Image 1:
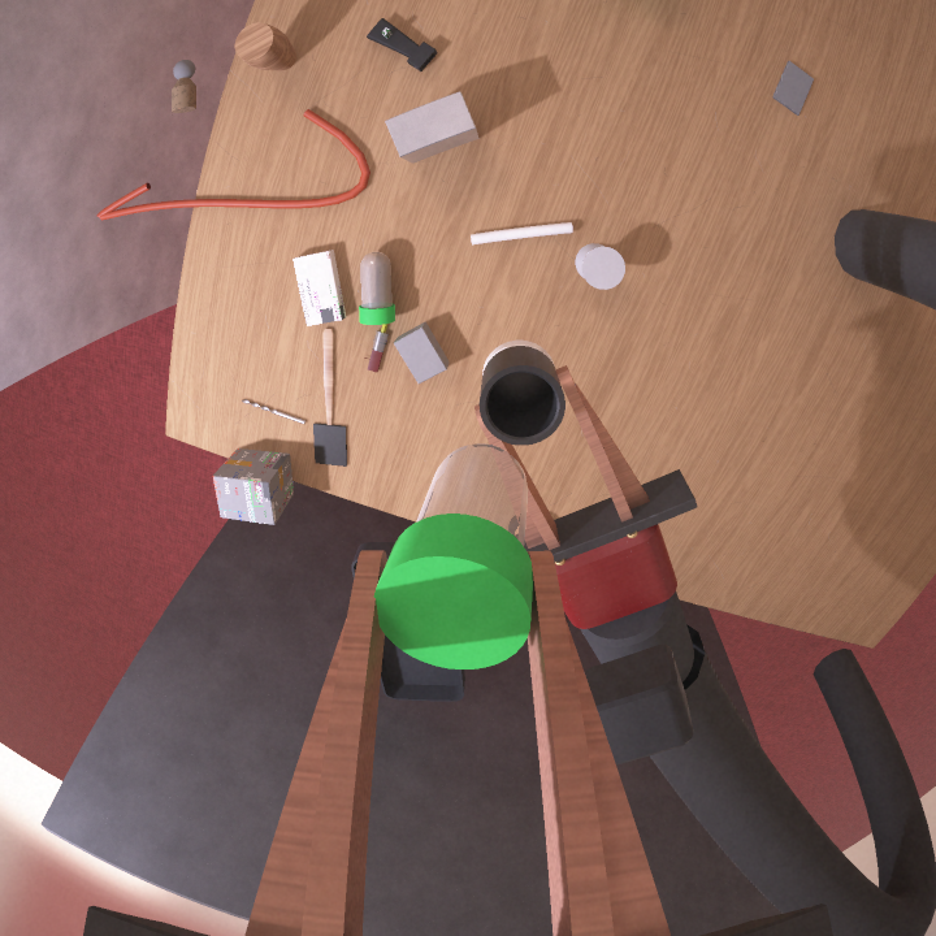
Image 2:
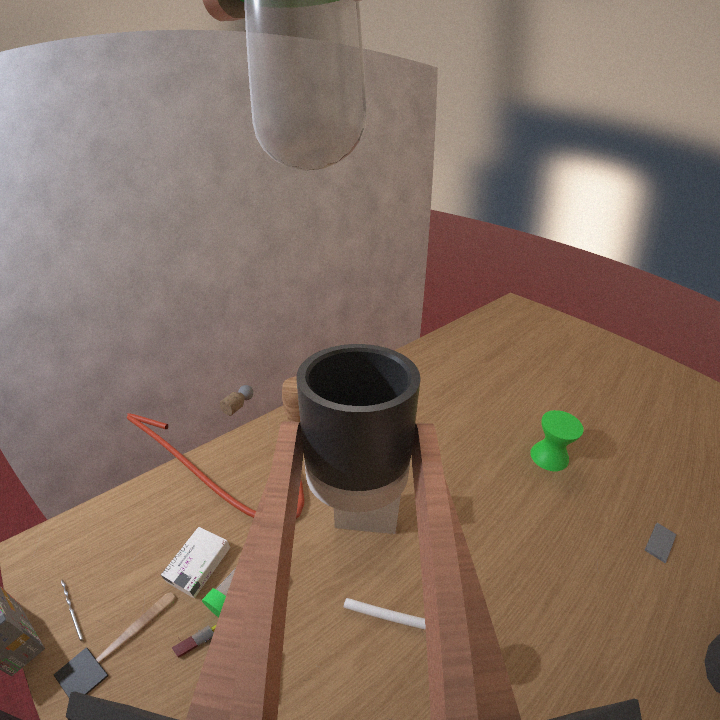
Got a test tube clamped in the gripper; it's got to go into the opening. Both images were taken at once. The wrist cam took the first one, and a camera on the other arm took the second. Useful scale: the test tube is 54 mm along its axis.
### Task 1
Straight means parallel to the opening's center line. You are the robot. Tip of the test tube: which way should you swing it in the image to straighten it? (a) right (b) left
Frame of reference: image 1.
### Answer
b
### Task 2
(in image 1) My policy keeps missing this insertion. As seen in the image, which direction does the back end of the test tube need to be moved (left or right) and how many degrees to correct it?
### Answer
Right, 5 degrees
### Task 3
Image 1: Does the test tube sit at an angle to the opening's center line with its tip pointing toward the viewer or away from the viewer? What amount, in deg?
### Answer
0°
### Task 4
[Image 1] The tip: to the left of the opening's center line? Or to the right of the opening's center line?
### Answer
left
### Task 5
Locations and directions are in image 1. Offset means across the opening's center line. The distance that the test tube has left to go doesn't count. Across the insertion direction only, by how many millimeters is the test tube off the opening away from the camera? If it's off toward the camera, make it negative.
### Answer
-1 mm
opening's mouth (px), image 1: [522, 406]
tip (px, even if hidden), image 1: [485, 468]
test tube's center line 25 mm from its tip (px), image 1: [472, 524]
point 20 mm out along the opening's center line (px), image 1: [524, 431]
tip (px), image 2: [313, 169]
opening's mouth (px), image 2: [358, 373]
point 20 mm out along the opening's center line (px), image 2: [359, 293]
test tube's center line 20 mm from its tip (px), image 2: [306, 76]
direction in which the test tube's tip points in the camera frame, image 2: [0.06, 0.87, 0.49]
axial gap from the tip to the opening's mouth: 46 mm
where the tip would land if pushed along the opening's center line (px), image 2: [319, 360]
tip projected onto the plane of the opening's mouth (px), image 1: [489, 404]
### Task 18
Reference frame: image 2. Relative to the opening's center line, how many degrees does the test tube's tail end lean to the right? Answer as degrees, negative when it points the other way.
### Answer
-4
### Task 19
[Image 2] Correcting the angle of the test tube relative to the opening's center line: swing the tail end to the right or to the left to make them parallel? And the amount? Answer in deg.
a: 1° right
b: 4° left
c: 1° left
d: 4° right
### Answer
d
